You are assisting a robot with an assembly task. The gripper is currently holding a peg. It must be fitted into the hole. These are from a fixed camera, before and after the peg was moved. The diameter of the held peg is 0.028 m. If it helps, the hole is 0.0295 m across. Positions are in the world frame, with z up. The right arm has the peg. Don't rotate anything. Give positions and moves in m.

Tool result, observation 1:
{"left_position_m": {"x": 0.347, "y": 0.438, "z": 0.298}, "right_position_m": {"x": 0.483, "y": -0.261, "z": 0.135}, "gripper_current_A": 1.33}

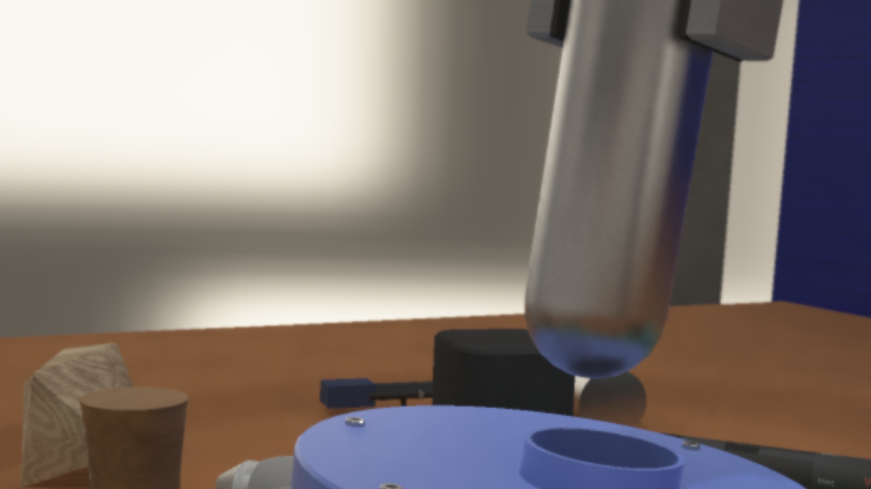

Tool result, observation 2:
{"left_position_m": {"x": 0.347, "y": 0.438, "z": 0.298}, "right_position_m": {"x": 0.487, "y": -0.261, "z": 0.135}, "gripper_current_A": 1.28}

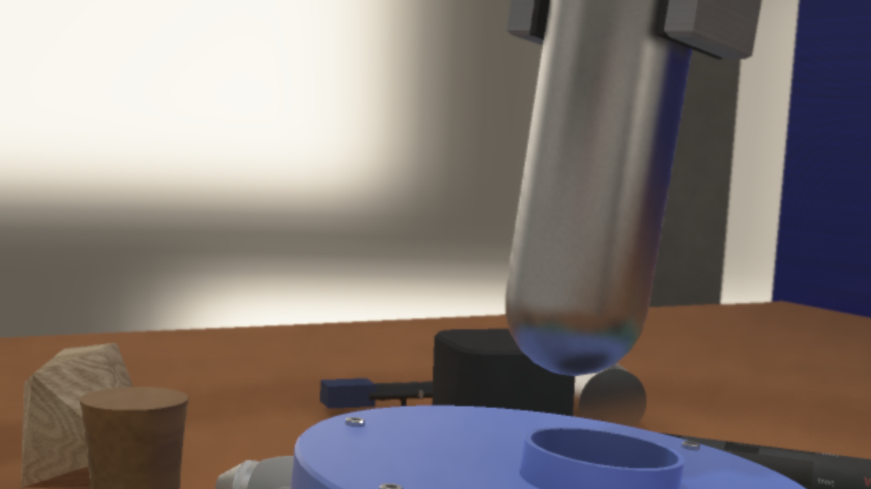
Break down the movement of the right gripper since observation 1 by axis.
{"x": 0.004, "y": 0.000, "z": 0.000}
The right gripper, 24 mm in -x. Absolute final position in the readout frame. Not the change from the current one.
{"x": 0.463, "y": -0.261, "z": 0.135}
